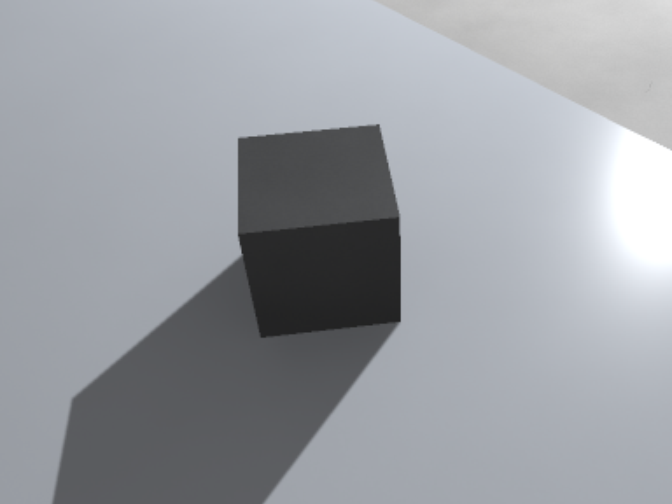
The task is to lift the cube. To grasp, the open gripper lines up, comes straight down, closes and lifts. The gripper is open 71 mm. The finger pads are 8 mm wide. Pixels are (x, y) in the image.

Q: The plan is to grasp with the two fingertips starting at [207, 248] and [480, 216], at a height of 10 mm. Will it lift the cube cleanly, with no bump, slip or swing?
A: Yes
